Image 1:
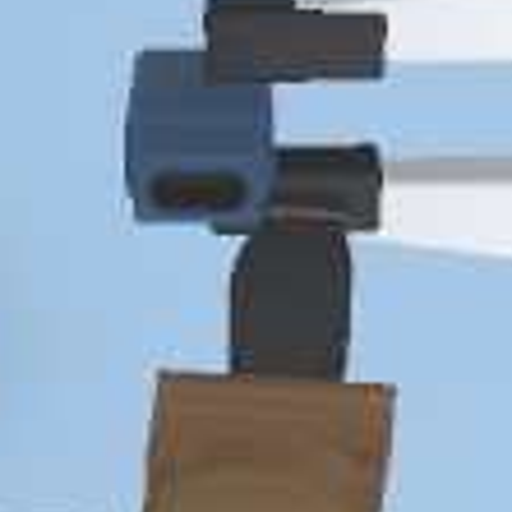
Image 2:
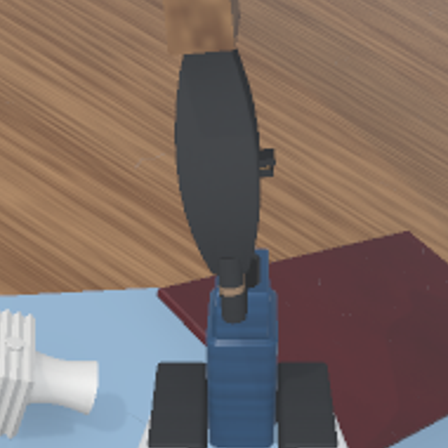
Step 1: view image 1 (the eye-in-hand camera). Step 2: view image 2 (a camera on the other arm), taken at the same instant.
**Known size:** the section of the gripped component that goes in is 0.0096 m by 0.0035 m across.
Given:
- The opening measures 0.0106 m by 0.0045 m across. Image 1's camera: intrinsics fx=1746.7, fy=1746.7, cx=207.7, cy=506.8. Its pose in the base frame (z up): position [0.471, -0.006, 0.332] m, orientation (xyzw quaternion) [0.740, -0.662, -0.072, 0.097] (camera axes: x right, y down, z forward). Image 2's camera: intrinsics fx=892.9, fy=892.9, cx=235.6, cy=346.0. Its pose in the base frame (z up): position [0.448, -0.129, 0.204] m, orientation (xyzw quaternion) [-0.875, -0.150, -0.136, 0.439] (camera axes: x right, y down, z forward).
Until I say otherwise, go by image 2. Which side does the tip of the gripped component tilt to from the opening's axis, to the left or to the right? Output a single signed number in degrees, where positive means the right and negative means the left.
5
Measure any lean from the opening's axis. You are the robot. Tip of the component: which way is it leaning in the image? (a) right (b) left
a
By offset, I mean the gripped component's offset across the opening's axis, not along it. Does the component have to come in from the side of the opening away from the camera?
No
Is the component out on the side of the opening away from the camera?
No
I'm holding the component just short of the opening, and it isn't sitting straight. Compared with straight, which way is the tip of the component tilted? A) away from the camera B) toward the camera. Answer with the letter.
B
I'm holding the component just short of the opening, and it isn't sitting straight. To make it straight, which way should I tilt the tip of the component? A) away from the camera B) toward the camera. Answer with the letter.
A
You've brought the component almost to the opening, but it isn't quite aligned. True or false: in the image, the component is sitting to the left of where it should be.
True
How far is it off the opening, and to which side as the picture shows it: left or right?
1.1 mm to the left
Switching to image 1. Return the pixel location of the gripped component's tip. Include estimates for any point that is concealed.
(307, 202)
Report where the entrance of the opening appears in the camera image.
(197, 192)
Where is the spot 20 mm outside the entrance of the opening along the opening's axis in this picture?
(191, 277)
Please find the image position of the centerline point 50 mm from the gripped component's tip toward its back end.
(263, 490)
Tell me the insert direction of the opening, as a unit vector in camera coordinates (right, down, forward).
[0.02, -0.58, 0.81]
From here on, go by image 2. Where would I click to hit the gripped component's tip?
(235, 308)
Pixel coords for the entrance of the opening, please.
(243, 269)
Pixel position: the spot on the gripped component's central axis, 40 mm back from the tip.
(205, 16)
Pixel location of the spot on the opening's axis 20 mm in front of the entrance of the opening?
(243, 147)
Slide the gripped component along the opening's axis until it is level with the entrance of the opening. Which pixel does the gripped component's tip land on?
(235, 312)
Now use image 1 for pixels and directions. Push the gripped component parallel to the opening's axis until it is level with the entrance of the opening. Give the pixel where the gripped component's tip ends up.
(307, 200)
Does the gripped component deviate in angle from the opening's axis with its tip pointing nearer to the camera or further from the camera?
Nearer
